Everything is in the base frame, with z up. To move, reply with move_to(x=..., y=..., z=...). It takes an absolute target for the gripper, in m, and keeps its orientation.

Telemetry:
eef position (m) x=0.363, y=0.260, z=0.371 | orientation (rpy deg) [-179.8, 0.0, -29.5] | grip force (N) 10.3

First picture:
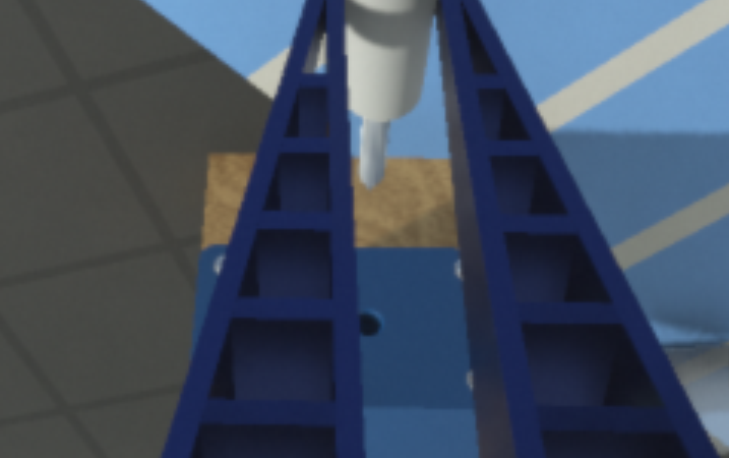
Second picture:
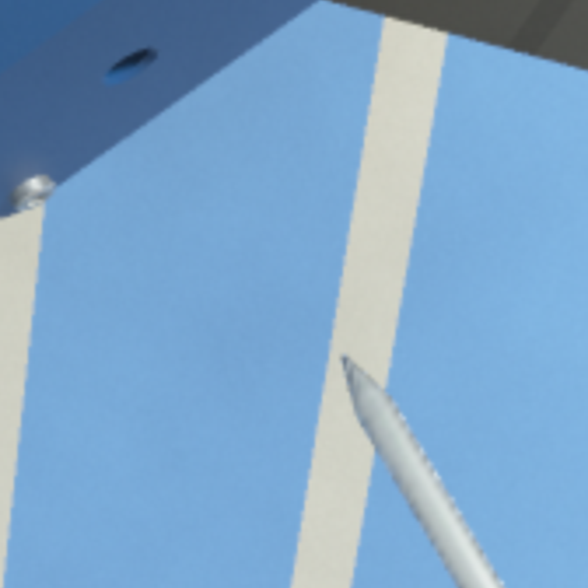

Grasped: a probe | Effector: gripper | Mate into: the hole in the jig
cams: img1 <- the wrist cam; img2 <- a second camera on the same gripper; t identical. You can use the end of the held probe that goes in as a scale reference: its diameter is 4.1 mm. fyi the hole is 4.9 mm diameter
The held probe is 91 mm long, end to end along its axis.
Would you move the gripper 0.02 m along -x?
move_to(x=0.343, y=0.260, z=0.371)

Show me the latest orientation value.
[-179.8, 0.0, -29.5]
